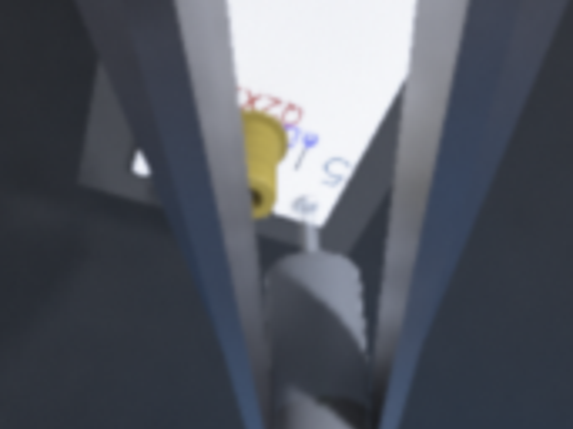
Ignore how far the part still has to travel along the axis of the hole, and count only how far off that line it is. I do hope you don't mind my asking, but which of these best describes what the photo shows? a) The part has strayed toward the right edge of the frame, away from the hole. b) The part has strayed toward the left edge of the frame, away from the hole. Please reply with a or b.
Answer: a

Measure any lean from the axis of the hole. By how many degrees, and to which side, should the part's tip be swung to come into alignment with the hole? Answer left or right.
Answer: 4.4 degrees, right

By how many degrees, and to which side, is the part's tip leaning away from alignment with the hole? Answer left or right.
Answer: 4.4 degrees, left

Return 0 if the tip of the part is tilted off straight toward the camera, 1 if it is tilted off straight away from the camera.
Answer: 0
